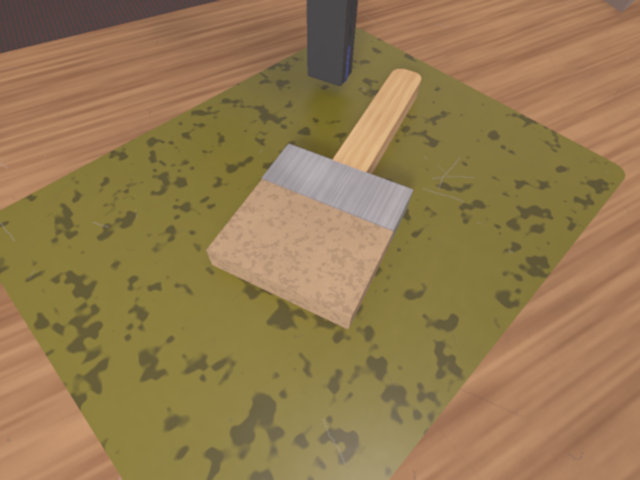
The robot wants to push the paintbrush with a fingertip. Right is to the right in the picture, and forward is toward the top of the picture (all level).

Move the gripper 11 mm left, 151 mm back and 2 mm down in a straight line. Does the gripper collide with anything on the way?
Yes
